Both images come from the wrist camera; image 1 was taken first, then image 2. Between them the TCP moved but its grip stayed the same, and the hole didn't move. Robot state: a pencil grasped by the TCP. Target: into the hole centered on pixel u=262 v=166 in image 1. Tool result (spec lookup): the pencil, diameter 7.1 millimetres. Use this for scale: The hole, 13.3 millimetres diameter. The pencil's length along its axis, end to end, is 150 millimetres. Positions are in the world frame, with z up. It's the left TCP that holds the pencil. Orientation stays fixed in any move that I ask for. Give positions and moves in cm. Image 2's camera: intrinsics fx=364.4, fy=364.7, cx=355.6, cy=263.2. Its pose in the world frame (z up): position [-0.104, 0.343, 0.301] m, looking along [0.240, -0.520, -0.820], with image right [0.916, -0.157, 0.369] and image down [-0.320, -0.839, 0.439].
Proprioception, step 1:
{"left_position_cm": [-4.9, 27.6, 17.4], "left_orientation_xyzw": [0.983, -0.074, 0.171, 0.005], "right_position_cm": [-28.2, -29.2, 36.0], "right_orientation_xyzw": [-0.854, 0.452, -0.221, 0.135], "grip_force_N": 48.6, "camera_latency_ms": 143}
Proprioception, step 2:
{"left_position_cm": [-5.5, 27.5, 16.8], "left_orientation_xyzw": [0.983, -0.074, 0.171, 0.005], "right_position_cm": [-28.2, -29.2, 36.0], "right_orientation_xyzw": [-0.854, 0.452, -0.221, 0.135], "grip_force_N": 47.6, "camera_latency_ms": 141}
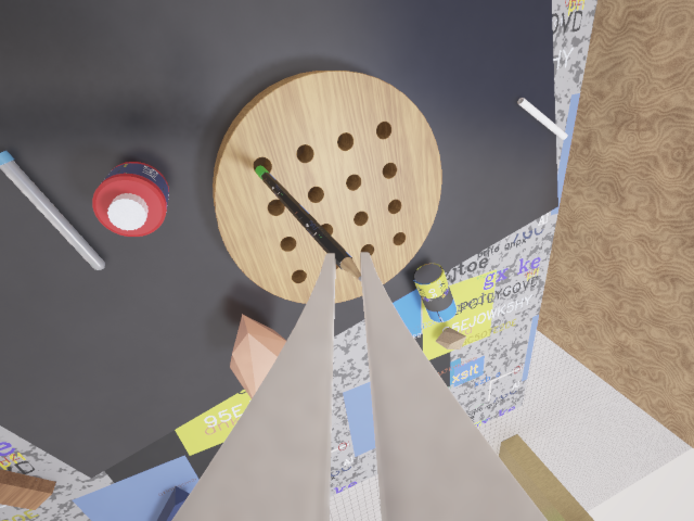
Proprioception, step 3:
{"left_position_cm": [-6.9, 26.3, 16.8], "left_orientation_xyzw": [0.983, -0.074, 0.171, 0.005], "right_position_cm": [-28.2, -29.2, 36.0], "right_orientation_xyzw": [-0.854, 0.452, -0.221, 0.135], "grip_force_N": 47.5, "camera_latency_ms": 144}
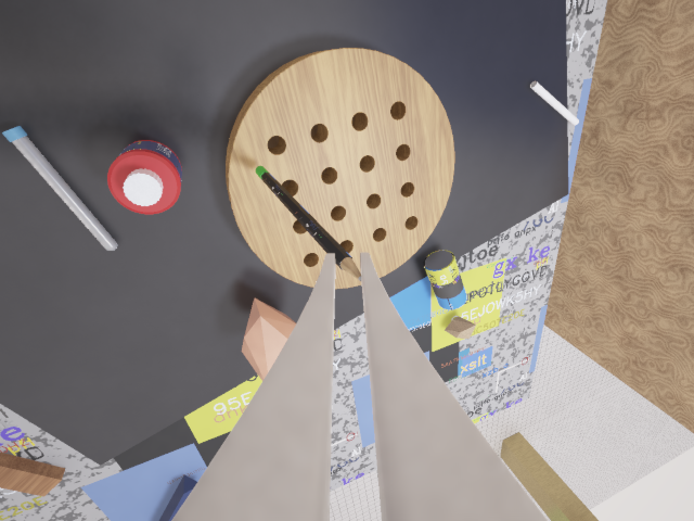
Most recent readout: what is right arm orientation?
[-0.854, 0.452, -0.221, 0.135]
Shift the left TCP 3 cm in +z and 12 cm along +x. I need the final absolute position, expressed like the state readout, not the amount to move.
[5.1, 26.3, 19.8]
